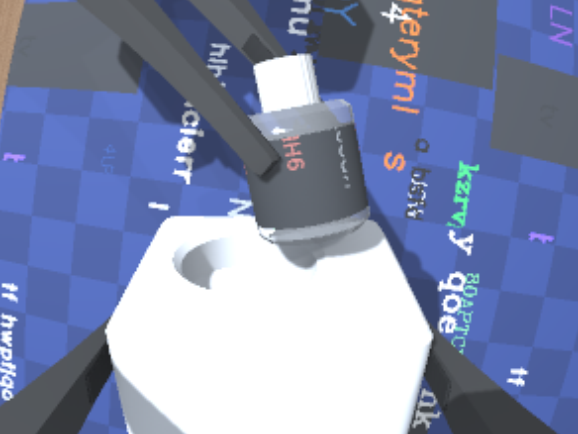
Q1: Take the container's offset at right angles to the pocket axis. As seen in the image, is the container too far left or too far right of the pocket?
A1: Too far right

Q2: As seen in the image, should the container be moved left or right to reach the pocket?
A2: Left

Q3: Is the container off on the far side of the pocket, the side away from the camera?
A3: Yes

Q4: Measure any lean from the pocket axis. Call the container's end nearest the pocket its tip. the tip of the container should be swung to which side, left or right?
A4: left

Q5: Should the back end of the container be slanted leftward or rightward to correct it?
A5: It should be slanted rightward.

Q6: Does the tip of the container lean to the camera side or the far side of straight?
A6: It leans to the camera side, by 9°.
